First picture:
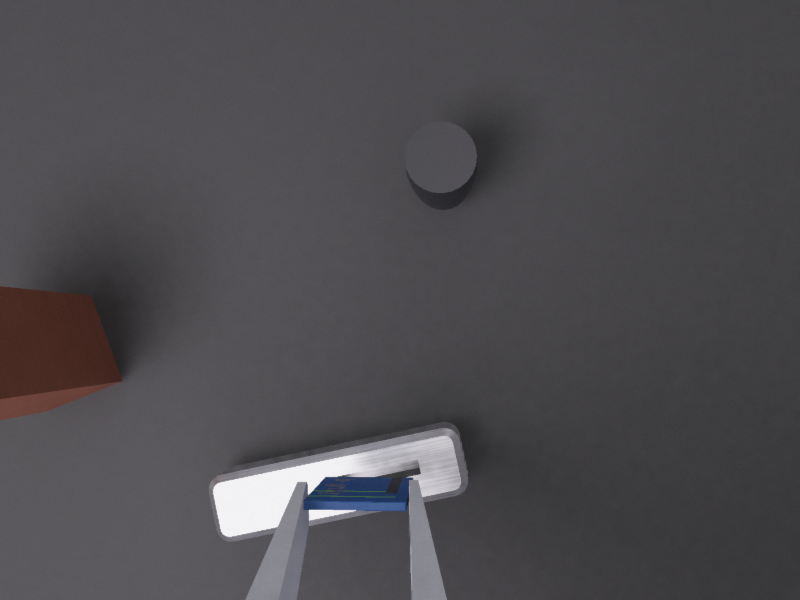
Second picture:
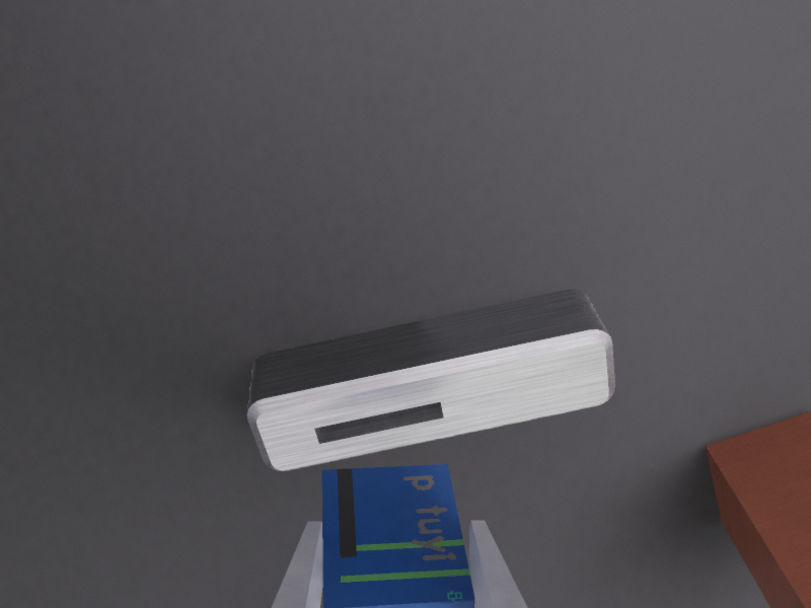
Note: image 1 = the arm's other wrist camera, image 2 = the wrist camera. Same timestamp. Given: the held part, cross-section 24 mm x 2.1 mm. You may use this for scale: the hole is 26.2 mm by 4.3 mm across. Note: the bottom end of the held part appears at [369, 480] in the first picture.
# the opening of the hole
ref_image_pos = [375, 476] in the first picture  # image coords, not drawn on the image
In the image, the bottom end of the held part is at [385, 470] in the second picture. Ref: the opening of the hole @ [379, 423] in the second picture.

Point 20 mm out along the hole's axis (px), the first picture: [367, 489]
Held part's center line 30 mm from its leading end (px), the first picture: [355, 504]
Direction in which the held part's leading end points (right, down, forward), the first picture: [0.07, 0.04, 1.00]
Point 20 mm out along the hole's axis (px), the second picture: [386, 492]
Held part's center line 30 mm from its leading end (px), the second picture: [398, 599]
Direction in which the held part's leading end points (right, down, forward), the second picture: [-0.09, -0.51, 0.85]
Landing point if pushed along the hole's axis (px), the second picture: [380, 426]
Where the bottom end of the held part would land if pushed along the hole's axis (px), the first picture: [374, 472]
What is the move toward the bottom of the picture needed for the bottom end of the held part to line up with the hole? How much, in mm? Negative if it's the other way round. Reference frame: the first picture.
1.0
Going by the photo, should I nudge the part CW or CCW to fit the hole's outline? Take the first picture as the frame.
Nudge it 12° CCW.
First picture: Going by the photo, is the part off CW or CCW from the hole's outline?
It's off 12° CW.
